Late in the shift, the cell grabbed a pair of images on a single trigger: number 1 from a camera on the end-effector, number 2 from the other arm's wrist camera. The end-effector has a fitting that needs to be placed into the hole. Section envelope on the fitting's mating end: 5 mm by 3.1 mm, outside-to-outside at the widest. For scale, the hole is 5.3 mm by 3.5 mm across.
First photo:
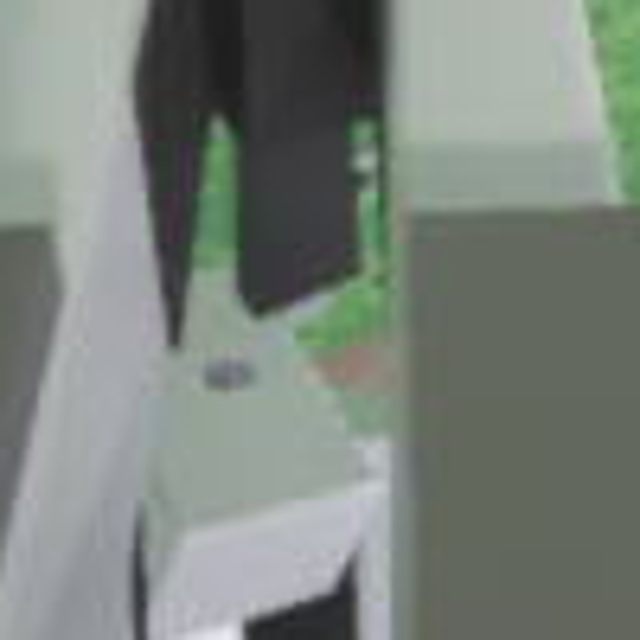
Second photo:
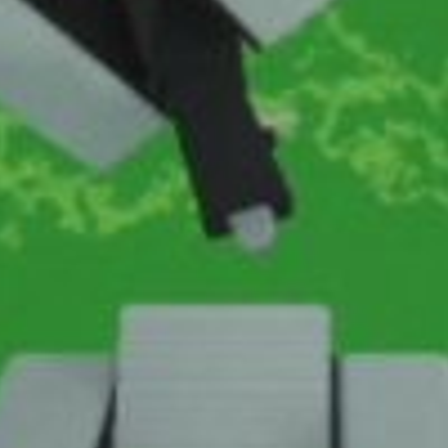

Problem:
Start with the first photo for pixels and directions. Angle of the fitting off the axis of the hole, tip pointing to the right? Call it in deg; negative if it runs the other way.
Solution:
+16

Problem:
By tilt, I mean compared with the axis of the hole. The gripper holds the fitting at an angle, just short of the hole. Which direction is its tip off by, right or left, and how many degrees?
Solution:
Right, 16 degrees

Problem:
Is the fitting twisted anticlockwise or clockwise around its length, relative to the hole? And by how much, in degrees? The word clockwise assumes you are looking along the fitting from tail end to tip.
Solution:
Hard to tell from this view: probably between 7 degrees clockwise and 24 degrees anticlockwise. A closer look or another angle would help.

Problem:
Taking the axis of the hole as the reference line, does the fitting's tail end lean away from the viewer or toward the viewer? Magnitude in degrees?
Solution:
Toward, 10 degrees

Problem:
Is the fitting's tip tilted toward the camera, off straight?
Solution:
No.

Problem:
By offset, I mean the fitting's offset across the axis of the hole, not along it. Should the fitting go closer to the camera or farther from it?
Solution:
Farther

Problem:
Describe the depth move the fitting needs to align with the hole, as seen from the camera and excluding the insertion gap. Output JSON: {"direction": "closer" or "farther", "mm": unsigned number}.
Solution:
{"direction": "farther", "mm": 2}
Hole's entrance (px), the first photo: [226, 372]
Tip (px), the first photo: [298, 314]
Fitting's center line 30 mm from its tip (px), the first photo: [293, 60]
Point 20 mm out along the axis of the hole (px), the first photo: [291, 217]
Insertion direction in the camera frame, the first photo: [-0.35, 0.81, 0.48]
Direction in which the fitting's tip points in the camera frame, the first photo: [-0.04, 0.80, 0.60]
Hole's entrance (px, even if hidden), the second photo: [245, 359]
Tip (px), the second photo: [260, 251]
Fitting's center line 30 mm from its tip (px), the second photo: [187, 49]
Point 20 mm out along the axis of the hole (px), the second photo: [248, 201]
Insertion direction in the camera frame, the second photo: [0.00, 0.96, -0.29]
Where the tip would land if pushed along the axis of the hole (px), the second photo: [259, 346]
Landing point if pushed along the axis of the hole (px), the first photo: [260, 401]

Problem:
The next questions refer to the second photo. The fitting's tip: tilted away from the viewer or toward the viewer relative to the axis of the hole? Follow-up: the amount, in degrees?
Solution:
Toward, 5 degrees

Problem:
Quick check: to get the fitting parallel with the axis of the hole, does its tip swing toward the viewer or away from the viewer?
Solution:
Away
